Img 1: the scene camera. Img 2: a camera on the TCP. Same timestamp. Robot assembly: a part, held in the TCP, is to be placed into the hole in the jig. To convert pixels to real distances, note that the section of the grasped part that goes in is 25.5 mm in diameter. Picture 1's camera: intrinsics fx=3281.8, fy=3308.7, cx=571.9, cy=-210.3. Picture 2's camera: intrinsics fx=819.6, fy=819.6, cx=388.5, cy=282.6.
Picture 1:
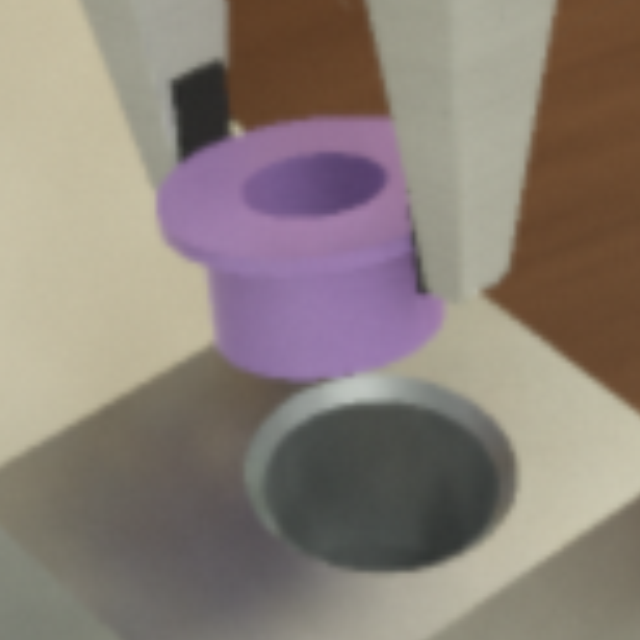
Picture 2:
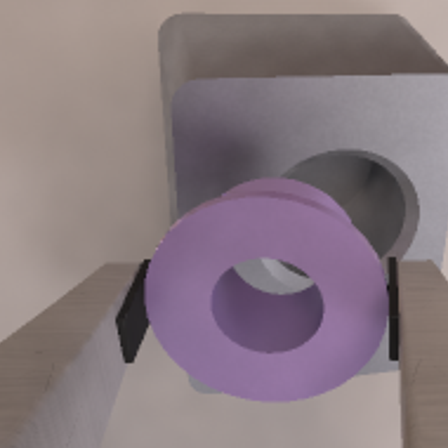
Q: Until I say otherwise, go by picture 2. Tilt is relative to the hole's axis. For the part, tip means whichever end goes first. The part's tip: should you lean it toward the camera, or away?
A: toward
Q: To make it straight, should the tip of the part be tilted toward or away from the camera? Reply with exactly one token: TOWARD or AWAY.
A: TOWARD
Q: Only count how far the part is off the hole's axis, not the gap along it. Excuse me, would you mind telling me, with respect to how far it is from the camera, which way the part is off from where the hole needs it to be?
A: Too near the camera
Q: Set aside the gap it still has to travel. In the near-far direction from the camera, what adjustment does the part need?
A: Move it farther from the camera.
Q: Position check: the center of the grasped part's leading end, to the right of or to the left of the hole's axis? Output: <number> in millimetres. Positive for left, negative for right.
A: 10.8
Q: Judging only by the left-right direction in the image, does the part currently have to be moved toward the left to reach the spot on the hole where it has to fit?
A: No
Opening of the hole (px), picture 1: (382, 470)
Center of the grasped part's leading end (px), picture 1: (329, 321)
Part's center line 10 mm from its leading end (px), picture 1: (320, 238)
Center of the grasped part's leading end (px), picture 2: (279, 251)
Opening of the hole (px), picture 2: (339, 226)
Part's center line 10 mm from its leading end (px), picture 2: (272, 284)
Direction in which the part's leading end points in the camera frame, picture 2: [-0.01, -0.52, 0.86]
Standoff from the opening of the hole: 11.0 mm
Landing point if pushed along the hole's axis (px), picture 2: (267, 216)
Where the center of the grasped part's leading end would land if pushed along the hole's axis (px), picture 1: (326, 395)
